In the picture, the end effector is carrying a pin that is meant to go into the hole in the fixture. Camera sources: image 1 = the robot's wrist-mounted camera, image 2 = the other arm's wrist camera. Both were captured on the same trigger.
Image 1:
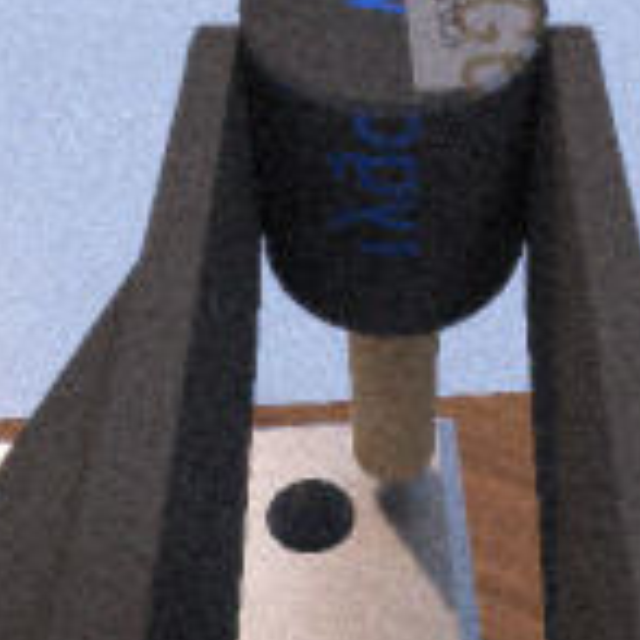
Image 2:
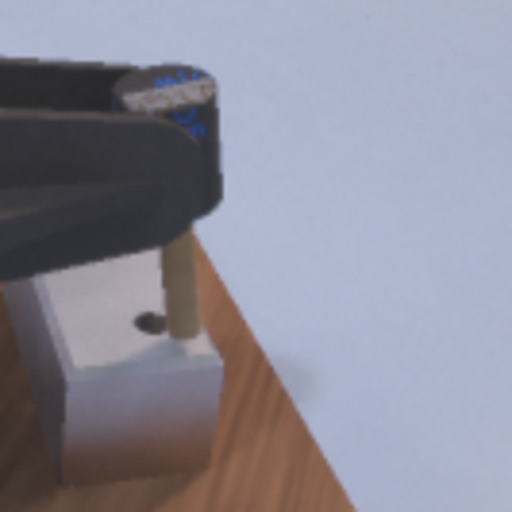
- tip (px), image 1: [393, 445]
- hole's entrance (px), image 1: [310, 515]
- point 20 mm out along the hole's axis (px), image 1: [301, 334]
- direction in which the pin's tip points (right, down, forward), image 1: [-0.01, 0.66, 0.75]
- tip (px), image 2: [184, 329]
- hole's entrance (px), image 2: [151, 323]
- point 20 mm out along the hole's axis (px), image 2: [161, 230]
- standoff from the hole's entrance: 3.0 mm
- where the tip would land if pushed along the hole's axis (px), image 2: [182, 343]
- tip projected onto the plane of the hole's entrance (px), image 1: [393, 469]
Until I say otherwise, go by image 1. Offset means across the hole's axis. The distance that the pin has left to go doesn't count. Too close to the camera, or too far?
Too far.
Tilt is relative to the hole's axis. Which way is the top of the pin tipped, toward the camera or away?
toward
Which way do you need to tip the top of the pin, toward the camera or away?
away
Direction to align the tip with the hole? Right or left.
left
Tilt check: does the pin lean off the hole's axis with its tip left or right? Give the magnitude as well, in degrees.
right, 1°
